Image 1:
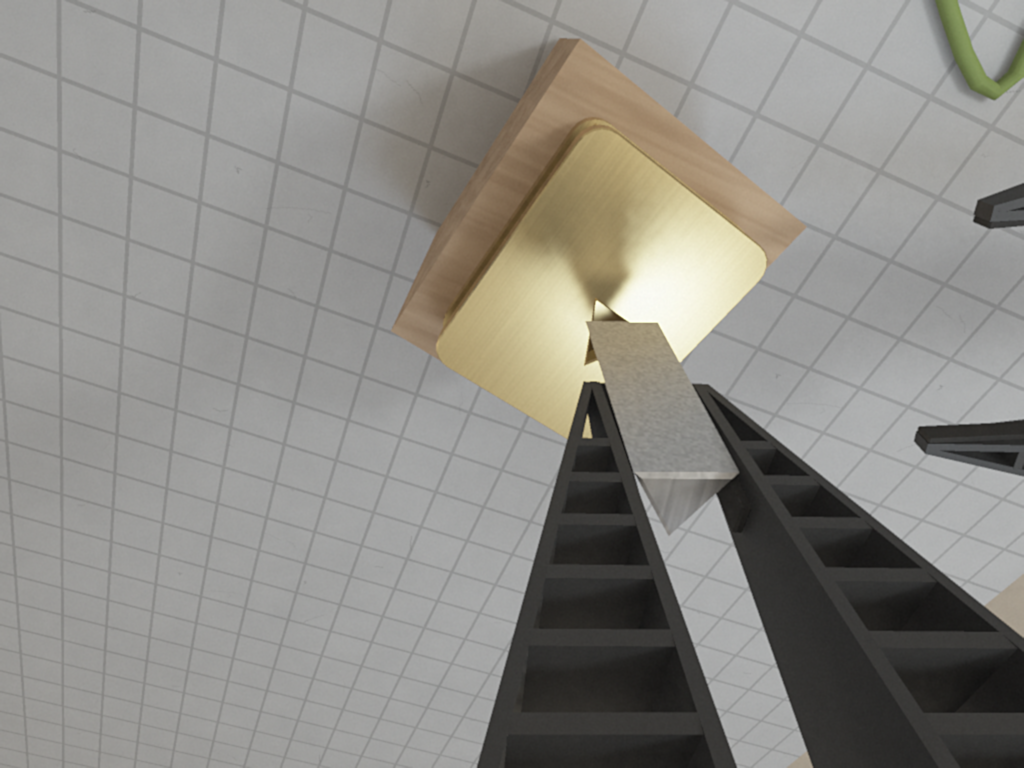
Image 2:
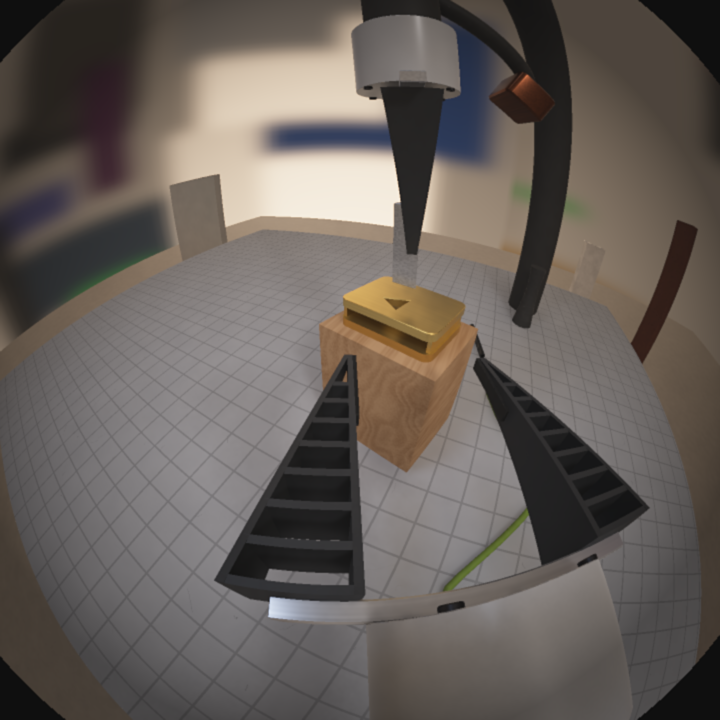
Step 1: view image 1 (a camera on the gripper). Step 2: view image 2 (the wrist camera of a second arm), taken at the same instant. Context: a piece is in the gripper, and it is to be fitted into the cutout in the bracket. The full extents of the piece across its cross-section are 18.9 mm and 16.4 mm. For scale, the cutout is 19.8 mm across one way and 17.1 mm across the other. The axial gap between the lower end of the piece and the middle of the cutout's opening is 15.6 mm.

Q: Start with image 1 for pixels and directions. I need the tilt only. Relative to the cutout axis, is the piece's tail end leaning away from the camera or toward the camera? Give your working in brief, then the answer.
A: If it were straight, the piece would be seen about 27° from end-on
It's seen about 32° from end-on
Its tail end leans 32 - 27 = 5° away from the camera, so its tip points toward the camera
So: away

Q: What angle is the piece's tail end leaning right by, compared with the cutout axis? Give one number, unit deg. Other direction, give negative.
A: 3

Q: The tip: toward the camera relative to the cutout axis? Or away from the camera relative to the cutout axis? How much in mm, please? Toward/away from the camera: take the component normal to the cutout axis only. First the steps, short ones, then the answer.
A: Image 1: tip at (618, 338), cutout at (610, 335)
Image 2: tip at (407, 283), cutout at (396, 302)
Let g be the gap along the axis, d the offset away from image 1's camera, and s the offset to the right in image 1
s ≈ 1.6 mm
In image 1 it looks 1.5 mm out along the axis: 0.45 g + 0.89 d - 0.01 s = 1.5
In image 2 it looks 14.5 mm out along the axis: 0.9 g - 0.18 d - 0.4 s = 14.5
Solving: g = 15.6 mm, d = -6.2 mm
So: toward, 6.2 mm

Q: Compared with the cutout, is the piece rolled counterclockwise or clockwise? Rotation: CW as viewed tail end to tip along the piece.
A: counterclockwise
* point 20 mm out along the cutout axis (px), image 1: (620, 368)
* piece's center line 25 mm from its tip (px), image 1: (639, 392)
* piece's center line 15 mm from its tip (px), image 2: (408, 264)
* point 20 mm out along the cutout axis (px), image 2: (399, 277)
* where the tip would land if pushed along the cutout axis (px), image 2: (405, 302)
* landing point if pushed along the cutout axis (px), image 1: (610, 314)
